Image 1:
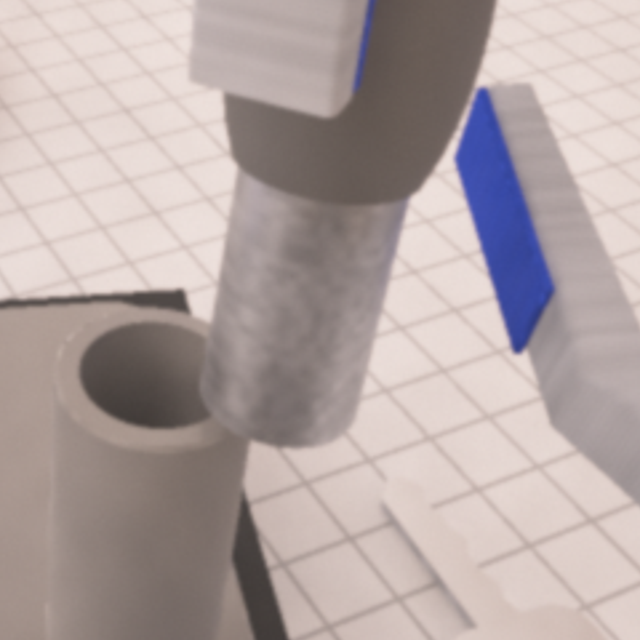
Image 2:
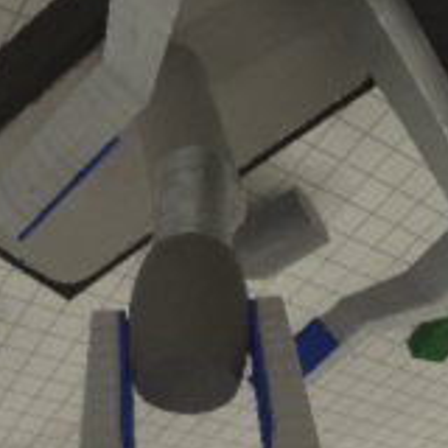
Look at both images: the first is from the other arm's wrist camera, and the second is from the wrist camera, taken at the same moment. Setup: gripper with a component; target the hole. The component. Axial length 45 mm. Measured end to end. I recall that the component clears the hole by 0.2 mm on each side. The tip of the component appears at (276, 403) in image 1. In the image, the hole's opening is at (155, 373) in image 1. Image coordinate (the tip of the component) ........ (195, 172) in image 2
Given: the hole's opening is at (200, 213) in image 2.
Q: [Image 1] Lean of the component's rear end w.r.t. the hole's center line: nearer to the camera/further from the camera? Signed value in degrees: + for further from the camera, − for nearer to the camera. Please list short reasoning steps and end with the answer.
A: Leading end at (276, 403)
20 mm back along its center line: (320, 190)
If it were straight, that would be at (311, 213)
The difference has a component of 28.7 px further from the camera
At about 7.78 px/mm, that's 28.7 / 7.78 = 3.7 mm
Its rear end leans asin(3.7 / 20) = 11° that way, so its leading end points nearer to the camera
=> 11
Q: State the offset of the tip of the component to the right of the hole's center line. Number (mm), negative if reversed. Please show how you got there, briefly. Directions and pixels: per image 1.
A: Leading end at (276, 403), hole at (155, 373)
Gap along the axis ≈ 1.3 mm
Pushed straight in, it lands at (274, 413)
Its miss has a component of 123.3 px to the right
Scale that way ≈ 11.77 px/mm
Offset = 123.3 / 11.77 = 10.5 mm
=> 10.5
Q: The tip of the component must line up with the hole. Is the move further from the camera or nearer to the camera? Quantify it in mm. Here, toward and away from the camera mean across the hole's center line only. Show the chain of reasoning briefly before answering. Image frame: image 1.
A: Image 1: leading end at (276, 403), hole at (155, 373)
Image 2: leading end at (195, 172), hole at (200, 213)
Let g be the gap along the axis, d the offset away from image 1's camera, and s the offset to the right in image 1
s ≈ 10.5 mm
In image 1 it looks -1.5 mm out along the axis: 0.72 g + 0.69 d - 0.04 s = -1.5
In image 2 it looks 0.8 mm across the axis (right is positive): -0.98 d - 0.18 s = 0.8
Solving: g = 1.1 mm, d = -2.7 mm
=> further, 2.7 mm
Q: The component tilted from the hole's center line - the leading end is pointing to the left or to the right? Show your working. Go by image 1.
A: Leading end at (276, 403)
20 mm back along its center line: (320, 190)
If it were straight, that would be at (311, 213)
The difference has a component of 8.9 px to the right
At about 13.58 px/mm, that's 8.9 / 13.58 = 0.7 mm
Its rear end leans asin(0.7 / 20) = 2° that way, so its leading end points to the left
=> left
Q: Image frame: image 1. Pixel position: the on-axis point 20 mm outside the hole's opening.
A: (173, 188)
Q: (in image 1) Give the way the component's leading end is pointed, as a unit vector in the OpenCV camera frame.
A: [-0.07, 0.87, 0.49]
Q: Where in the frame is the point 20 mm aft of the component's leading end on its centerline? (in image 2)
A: (191, 254)
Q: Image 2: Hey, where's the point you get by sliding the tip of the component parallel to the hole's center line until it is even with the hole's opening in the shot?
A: (193, 168)
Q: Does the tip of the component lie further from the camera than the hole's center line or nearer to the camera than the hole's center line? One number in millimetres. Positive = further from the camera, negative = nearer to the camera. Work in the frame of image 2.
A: -10.8
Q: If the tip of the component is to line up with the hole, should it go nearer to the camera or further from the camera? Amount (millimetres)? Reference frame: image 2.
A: further, 10.8 mm
